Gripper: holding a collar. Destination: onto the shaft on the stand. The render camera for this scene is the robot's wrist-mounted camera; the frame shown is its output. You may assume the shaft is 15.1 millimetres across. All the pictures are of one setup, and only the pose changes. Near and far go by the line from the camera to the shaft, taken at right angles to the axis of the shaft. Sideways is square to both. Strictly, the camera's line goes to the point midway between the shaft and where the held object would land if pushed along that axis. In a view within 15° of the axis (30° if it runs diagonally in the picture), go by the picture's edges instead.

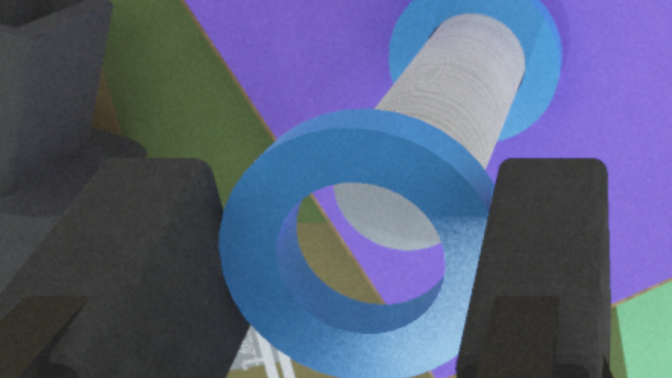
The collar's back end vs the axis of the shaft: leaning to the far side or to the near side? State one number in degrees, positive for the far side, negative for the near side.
0

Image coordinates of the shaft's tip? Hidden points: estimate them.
[402, 187]

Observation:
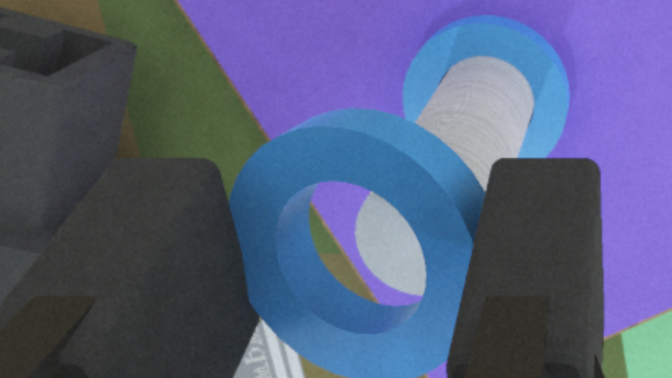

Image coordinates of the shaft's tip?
[421, 237]

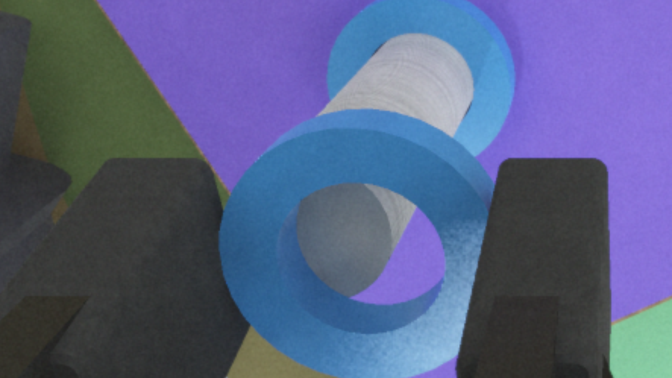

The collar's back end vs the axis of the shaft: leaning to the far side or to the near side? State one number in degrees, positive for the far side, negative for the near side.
0

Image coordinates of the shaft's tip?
[314, 234]

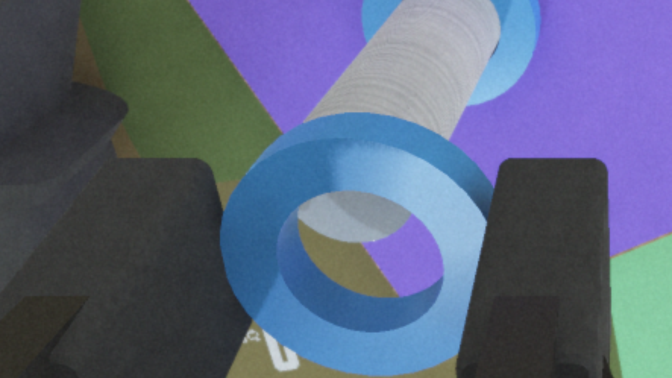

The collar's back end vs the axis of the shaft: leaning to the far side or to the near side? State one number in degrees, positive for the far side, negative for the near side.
0

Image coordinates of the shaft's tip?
[347, 182]

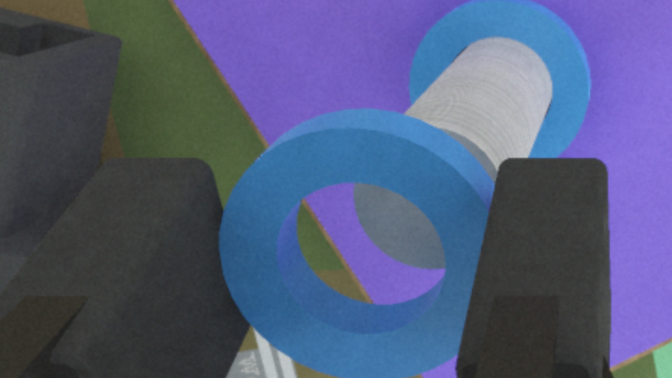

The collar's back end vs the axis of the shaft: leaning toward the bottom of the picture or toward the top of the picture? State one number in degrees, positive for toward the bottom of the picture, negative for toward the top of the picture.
5

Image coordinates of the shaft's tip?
[429, 199]
